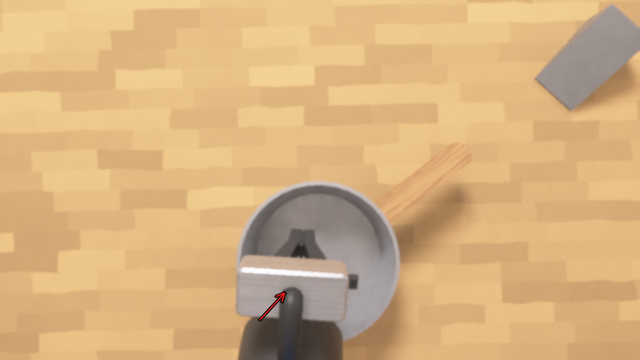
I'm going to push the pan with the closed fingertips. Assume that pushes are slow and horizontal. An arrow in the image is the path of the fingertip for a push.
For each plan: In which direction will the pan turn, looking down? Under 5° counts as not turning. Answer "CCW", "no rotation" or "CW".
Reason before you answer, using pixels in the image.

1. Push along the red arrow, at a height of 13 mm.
Center of mass: (323, 253)
Path: (259, 319) to (284, 293)
Looking along the push, its line passes 1 mm left of the center of mass.
That leaves almost no lever to turn it.
Answer: no rotation
